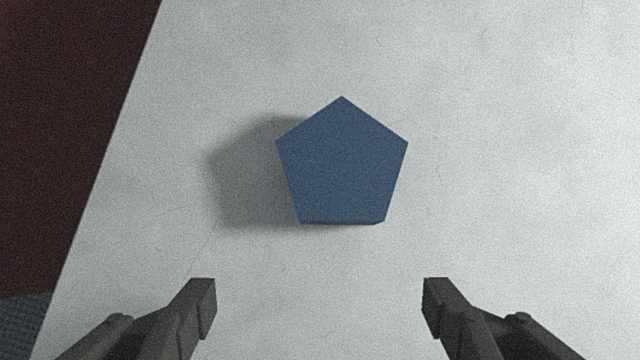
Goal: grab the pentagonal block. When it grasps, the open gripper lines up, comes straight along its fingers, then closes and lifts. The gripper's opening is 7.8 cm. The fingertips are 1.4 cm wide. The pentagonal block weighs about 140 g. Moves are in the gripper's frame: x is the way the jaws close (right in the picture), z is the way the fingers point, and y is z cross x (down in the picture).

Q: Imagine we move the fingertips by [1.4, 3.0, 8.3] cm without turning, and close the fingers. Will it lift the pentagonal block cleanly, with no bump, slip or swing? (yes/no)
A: no
